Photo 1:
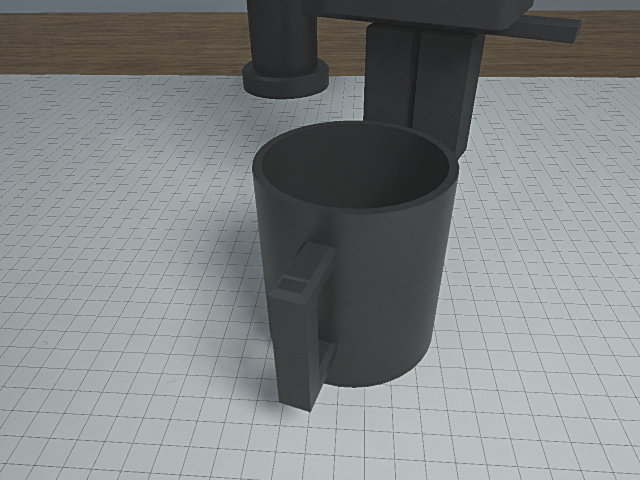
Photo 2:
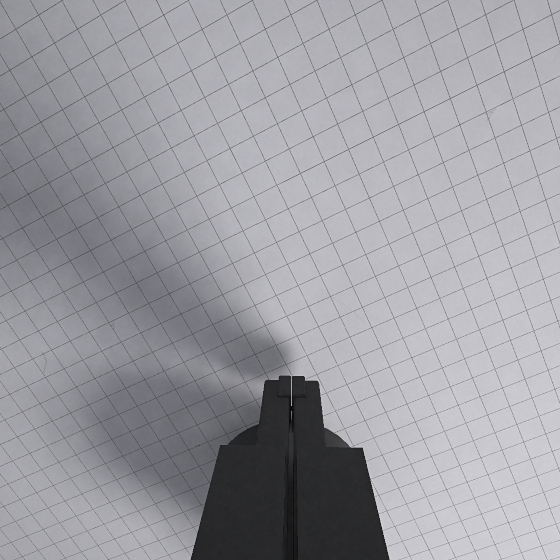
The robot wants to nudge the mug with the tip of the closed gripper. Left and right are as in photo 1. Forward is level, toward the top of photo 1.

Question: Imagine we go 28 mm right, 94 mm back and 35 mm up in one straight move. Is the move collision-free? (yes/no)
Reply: no
